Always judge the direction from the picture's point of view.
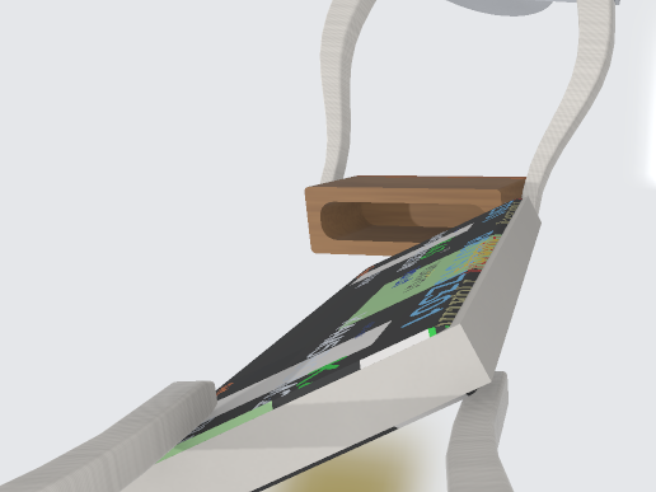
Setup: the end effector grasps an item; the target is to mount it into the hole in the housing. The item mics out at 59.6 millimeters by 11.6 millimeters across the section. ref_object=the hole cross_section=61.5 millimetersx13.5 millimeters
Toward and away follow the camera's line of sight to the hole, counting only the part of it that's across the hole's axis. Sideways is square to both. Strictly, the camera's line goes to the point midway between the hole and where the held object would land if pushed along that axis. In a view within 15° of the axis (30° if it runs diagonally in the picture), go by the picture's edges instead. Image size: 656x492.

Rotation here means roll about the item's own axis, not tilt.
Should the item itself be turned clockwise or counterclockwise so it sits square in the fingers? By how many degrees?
24° clockwise
